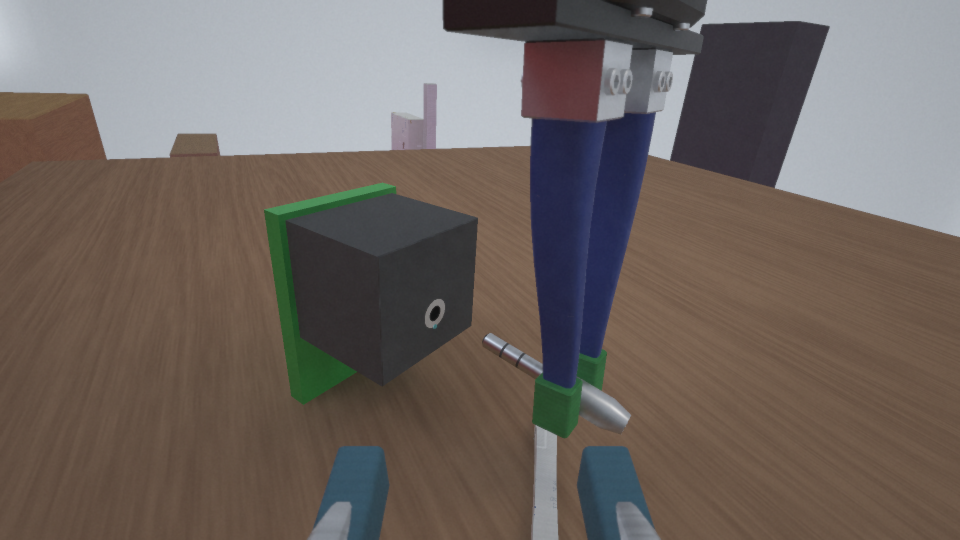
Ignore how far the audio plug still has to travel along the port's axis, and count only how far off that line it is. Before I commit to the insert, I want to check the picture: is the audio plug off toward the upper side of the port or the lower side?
It's off toward the lower side in the picture.
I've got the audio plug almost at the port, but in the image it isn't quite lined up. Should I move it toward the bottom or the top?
top
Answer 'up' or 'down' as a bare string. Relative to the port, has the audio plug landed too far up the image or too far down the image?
down
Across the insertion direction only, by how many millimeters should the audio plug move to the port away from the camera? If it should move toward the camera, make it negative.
-3.0 mm
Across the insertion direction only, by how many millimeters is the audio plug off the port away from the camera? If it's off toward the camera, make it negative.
+3.0 mm
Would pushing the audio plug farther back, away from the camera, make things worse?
Yes
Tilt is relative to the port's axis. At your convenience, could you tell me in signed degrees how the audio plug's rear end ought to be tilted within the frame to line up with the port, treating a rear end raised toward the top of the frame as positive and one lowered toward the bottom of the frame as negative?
+7°
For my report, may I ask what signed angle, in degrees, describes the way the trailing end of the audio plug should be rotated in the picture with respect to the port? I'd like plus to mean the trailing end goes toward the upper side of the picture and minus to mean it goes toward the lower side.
+7°
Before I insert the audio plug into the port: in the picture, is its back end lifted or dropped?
Dropped
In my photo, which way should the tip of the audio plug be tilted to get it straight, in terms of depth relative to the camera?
Away from the camera
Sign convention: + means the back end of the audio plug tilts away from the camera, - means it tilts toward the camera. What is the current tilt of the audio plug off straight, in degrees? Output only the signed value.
+6
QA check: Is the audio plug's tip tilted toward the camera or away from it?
The tip is tilted 6° toward the camera.
